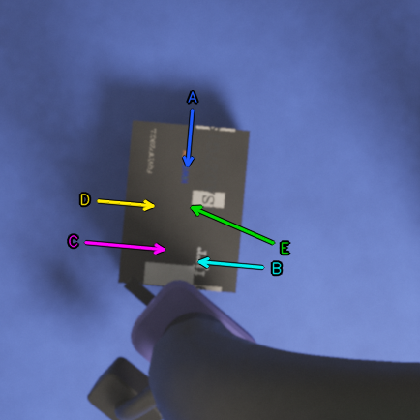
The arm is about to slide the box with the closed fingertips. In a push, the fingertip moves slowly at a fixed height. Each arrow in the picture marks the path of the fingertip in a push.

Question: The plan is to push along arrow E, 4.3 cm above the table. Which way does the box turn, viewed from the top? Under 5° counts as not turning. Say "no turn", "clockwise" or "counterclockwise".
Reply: no turn
